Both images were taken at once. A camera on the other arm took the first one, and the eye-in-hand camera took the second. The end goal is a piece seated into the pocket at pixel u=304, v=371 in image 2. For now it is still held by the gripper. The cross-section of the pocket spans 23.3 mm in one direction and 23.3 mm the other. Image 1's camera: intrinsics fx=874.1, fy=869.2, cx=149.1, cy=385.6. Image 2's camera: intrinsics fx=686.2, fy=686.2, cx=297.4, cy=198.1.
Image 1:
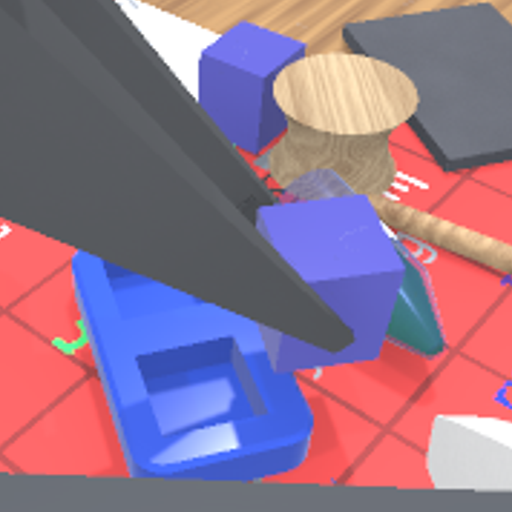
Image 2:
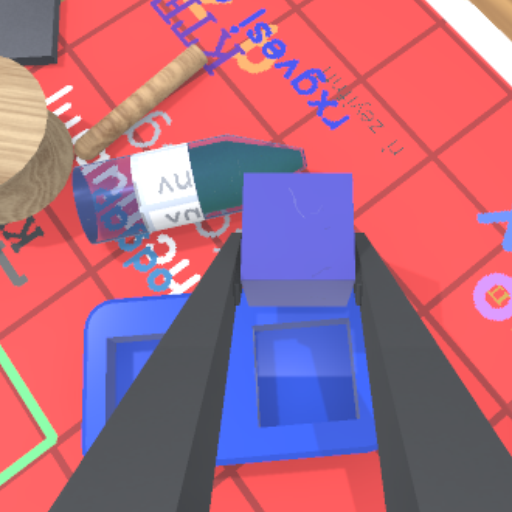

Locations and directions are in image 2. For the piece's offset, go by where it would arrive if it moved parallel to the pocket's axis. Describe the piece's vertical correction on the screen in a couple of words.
Move it down
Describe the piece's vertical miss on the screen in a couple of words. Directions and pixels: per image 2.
Too far up
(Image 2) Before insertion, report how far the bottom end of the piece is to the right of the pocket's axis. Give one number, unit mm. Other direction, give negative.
-1.7
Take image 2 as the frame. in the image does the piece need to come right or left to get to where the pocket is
right
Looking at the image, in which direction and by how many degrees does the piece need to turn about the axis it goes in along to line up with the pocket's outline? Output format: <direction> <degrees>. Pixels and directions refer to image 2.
counterclockwise 4.7
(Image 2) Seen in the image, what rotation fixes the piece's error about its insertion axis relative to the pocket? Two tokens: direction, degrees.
anticlockwise 4.7
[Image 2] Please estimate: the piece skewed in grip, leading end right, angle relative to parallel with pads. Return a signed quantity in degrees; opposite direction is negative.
-0.2
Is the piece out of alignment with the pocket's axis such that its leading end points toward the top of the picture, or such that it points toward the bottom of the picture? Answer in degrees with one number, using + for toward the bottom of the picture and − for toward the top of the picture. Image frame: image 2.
0.6
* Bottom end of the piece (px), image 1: [310, 327]
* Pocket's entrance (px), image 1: [199, 384]
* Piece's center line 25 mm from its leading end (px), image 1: [329, 238]
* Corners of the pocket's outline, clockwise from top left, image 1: [134, 356], [233, 335], [268, 413], [162, 437]
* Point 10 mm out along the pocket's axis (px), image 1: [201, 354]
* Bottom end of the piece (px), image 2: [297, 259]
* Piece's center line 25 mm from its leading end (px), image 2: [298, 225]
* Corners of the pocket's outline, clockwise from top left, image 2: [252, 325], [349, 317], [360, 419], [258, 427]
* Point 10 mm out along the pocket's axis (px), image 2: [305, 366]
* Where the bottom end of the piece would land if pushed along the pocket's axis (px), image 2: [297, 270]
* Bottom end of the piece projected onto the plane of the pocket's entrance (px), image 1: [304, 361]
